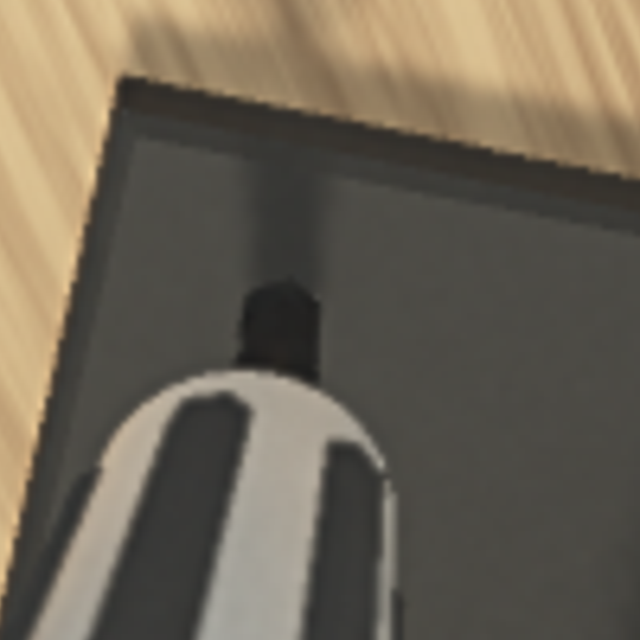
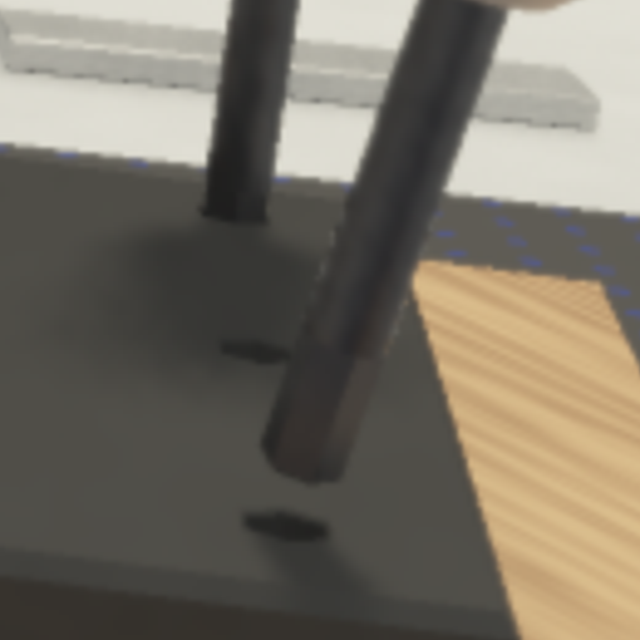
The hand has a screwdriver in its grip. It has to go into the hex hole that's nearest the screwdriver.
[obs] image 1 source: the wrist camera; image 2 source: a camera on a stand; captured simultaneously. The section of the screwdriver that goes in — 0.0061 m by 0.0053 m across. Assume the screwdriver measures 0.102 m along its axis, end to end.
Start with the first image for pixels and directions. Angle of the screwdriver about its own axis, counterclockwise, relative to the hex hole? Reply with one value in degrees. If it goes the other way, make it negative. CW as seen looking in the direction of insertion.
14

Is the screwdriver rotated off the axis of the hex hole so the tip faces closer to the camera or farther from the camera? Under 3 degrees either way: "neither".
Farther

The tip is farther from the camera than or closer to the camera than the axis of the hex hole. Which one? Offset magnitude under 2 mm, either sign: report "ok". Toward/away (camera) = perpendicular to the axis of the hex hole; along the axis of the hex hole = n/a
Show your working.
The first image: tip at (284, 335), hex hole at (280, 321)
The second image: tip at (298, 467), hex hole at (285, 524)
Let g be the gap along the axis, d the offset away from the first image's camera, and s the offset to the right in the first image
s ≈ 0.1 mm
In the first image it looks 1.1 mm out along the axis: 0.39 g + 0.92 d = 1.1
In the second image it looks 4.0 mm out along the axis: 0.95 g + 0.27 d - 0.16 s = 4.0
Solving: g = 4.4 mm, d = -0.7 mm
Final answer: ok

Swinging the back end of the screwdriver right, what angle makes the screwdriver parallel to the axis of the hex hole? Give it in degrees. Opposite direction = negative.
7
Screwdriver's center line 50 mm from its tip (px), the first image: (228, 581)
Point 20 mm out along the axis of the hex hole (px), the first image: (304, 432)
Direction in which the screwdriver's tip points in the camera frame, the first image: [0.00, -0.18, 0.98]
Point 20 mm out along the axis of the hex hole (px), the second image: (328, 245)
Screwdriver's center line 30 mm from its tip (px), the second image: (440, 71)
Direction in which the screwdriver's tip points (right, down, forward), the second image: [-0.30, 0.92, 0.26]
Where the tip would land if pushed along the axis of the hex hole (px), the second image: (289, 527)
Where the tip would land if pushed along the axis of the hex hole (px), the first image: (279, 313)
